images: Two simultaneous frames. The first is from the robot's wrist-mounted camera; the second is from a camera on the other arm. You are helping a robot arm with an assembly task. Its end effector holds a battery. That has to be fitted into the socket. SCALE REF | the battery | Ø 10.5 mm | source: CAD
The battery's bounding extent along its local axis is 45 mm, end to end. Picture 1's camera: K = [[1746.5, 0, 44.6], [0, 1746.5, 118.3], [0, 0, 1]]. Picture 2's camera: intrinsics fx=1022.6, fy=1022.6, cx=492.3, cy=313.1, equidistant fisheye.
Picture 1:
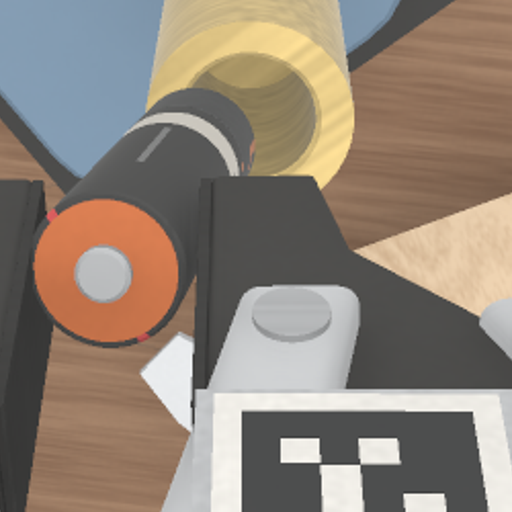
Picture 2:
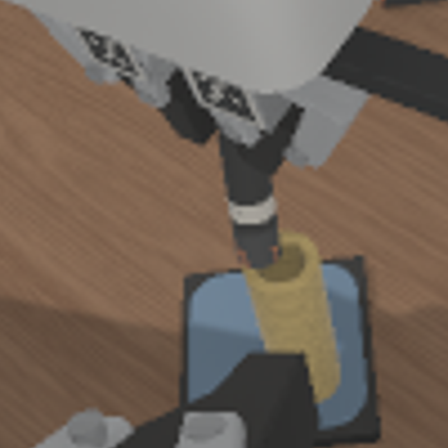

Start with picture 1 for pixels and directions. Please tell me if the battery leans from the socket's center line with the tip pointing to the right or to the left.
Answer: Right
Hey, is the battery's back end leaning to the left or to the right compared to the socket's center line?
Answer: Left
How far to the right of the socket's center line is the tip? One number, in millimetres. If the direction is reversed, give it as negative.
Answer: -4.5
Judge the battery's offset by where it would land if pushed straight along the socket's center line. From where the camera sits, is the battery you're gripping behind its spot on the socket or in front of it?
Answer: Behind
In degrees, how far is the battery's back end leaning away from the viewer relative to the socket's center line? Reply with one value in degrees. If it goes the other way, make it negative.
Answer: -11
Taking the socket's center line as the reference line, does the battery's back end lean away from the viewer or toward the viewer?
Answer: Toward
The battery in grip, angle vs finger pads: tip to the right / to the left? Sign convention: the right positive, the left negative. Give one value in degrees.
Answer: +5
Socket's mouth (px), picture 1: [249, 120]
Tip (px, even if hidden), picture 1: [196, 145]
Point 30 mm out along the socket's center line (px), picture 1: [247, 266]
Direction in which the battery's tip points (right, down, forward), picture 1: [0.22, -0.17, 0.96]
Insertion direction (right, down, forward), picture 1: [0.11, -0.35, 0.93]
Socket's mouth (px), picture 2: [280, 261]
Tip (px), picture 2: [259, 255]
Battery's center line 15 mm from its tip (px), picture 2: [251, 204]
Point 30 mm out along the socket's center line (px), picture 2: [261, 175]
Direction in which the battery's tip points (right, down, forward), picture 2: [-0.03, 0.73, 0.68]
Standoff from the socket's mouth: 1.4 mm
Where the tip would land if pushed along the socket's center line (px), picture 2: [260, 259]
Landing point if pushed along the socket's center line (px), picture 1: [196, 139]
